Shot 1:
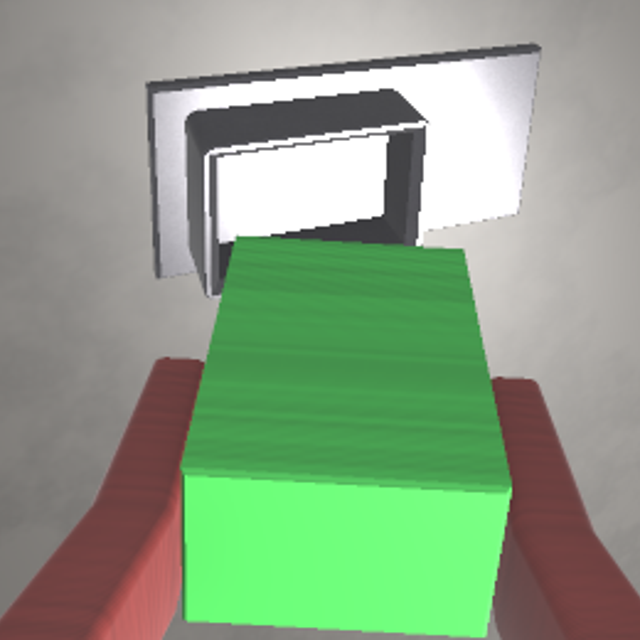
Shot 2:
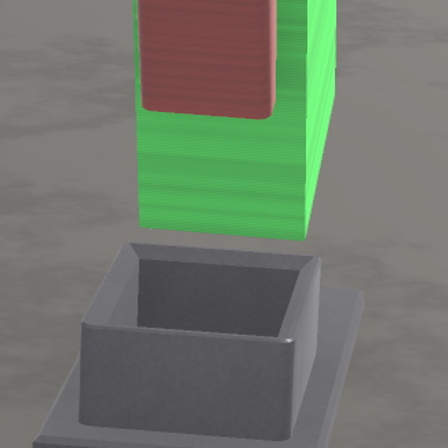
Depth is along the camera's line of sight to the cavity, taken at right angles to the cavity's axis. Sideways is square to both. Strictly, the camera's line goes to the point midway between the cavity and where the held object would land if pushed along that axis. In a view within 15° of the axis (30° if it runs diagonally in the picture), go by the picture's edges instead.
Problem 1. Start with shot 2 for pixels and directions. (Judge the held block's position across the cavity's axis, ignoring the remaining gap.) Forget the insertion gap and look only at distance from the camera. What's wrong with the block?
Too close to the camera.
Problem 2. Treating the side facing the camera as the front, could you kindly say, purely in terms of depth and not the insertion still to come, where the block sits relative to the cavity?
In front of it
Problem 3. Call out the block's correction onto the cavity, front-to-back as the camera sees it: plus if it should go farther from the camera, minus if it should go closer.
+3.4 mm
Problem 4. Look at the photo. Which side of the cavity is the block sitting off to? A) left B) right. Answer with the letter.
B
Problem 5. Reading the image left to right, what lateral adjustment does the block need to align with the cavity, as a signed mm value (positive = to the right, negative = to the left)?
-4.7 mm
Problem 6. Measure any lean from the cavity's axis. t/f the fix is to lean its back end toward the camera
false
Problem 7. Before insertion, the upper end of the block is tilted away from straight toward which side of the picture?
Left
